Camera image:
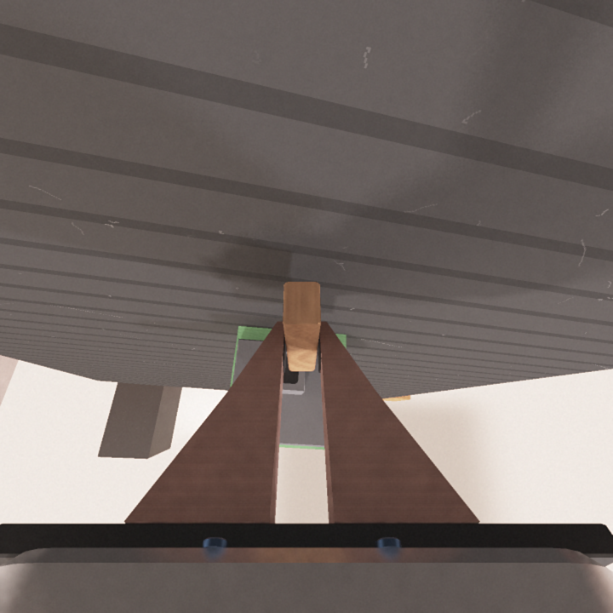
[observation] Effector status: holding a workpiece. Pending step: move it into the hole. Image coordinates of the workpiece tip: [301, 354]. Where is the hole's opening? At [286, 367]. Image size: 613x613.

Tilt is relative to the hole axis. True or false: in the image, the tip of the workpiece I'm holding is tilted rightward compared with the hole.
True

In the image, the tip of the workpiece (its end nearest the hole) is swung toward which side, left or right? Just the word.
right

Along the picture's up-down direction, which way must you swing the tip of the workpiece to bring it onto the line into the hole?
Upward

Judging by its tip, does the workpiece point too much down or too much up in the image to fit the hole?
down

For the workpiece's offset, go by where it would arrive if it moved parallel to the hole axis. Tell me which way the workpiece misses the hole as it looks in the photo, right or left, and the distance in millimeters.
Right, 6.6 millimeters

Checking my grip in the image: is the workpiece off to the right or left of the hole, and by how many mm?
Right, 6.6 mm

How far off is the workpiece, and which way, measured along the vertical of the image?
2.6 mm toward the top

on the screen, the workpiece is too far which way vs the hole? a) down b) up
b

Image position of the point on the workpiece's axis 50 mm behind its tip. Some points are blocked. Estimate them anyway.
[301, 308]

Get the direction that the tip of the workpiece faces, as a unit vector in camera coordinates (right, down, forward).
[0.00, 0.48, 0.88]

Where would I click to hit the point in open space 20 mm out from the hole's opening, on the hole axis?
[288, 360]

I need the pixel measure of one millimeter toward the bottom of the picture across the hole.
1.8

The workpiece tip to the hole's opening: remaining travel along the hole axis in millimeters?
Can't tell exactly from nearly end-on: probably 8 to 27 mm. A side view would help.

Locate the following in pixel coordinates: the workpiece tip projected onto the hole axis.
[288, 359]

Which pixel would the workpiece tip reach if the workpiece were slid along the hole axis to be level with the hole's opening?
[298, 362]
